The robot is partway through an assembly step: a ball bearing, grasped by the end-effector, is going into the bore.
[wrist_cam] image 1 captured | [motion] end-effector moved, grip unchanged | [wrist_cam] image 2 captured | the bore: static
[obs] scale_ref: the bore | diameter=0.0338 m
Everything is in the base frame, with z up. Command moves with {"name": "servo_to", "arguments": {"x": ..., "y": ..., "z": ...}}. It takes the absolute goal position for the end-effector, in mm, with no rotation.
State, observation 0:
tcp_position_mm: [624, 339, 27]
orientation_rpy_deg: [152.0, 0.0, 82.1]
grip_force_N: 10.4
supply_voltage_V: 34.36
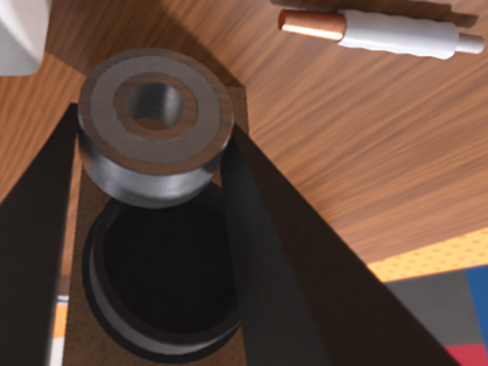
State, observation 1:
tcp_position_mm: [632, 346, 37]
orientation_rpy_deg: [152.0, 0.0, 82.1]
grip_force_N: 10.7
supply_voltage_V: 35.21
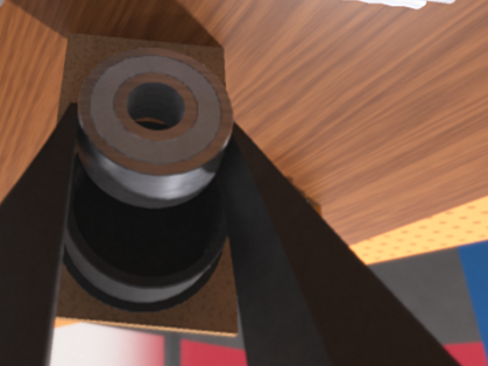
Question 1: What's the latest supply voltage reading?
35.21 V

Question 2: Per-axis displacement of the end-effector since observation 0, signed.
[8, 7, 10]
